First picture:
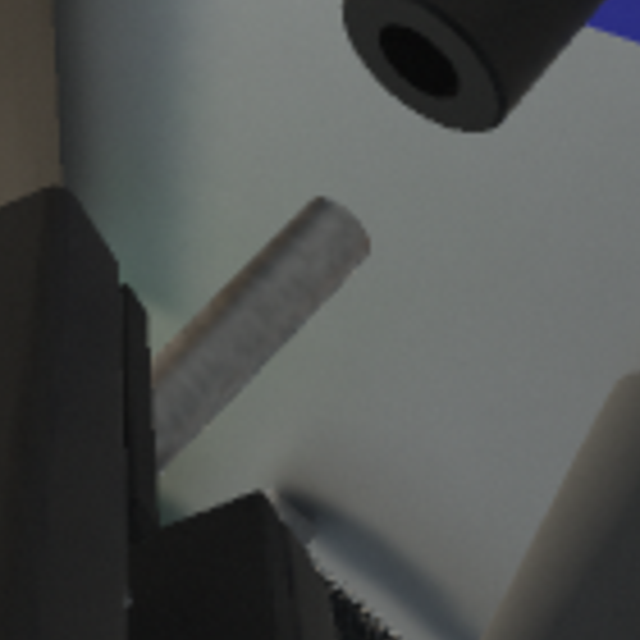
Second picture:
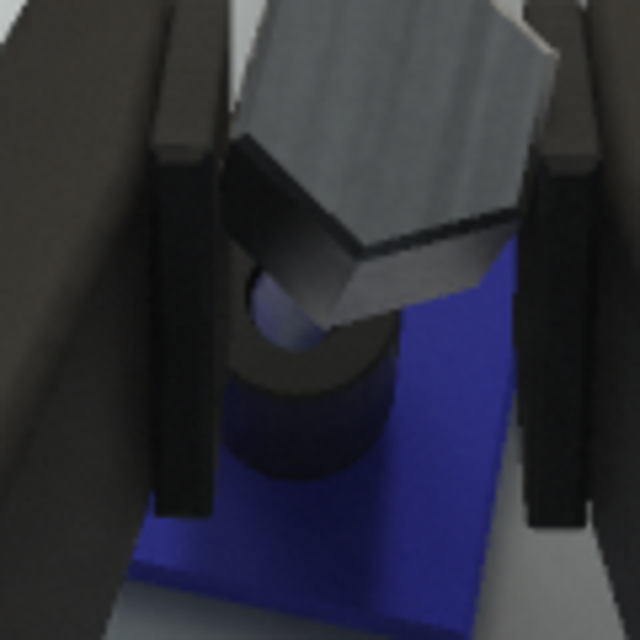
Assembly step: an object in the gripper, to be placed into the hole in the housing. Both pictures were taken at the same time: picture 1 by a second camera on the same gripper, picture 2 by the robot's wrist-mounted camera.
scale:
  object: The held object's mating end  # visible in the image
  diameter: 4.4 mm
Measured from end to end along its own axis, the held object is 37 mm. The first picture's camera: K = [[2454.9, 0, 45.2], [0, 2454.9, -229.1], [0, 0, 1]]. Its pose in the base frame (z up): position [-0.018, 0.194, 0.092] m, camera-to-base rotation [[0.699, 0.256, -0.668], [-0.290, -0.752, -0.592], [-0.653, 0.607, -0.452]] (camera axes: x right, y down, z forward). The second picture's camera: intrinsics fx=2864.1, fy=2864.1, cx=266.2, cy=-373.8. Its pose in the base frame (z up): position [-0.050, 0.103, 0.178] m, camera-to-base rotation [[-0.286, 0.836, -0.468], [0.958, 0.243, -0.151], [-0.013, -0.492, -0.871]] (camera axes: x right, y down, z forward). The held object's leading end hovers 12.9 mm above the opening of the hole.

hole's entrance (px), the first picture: (418, 61)
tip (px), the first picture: (338, 229)
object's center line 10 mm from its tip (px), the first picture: (224, 346)
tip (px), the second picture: (295, 306)
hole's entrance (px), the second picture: (297, 293)
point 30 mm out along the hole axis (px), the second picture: (295, 105)
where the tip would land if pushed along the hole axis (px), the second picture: (296, 373)
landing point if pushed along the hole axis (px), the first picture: (474, 72)
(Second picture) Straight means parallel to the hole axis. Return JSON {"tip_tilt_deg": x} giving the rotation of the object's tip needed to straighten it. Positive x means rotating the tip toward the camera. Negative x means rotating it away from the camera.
{"tip_tilt_deg": 3.6}
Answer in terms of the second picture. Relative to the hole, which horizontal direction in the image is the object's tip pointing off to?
Left
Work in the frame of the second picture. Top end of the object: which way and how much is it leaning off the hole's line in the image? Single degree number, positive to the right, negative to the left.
6.4°
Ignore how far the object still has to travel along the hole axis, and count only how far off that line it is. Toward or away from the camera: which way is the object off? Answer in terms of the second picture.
Toward the camera
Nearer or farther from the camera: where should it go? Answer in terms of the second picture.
farther
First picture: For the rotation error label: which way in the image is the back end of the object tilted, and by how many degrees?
Left, 2.9°
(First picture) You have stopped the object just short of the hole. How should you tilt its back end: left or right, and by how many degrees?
Right, 2.9°
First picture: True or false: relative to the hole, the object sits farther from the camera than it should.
False
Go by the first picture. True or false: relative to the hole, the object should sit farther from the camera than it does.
True
